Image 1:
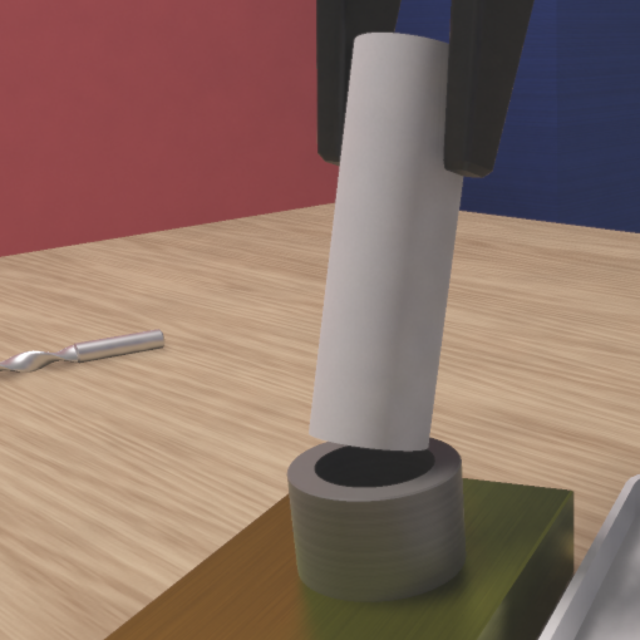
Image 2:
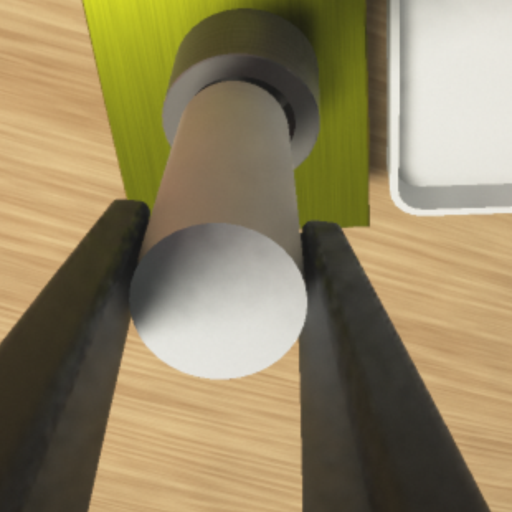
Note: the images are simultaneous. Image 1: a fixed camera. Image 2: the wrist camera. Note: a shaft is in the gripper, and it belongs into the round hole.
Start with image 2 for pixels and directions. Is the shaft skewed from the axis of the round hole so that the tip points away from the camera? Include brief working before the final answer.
If it were straight, the shaft would be seen about 35° from end-on
It's seen about 17° from end-on
Its rear end leans 35 - 17 = 18° toward the camera, so its tip points away from the camera
Final answer: yes
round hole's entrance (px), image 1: (375, 463)
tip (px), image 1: (368, 439)
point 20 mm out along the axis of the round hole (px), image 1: (368, 377)
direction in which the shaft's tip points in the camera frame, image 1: [-0.14, 0.98, 0.11]
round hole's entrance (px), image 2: (240, 123)
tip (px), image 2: (233, 134)
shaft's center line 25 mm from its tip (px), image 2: (230, 169)
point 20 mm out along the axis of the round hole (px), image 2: (234, 173)
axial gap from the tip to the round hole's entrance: 5.2 mm
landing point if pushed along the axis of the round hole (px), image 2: (235, 122)
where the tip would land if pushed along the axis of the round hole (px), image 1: (370, 461)
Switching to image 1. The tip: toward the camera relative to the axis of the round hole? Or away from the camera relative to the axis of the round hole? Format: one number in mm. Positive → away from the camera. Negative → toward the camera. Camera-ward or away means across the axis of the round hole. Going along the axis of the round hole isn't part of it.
+1.0
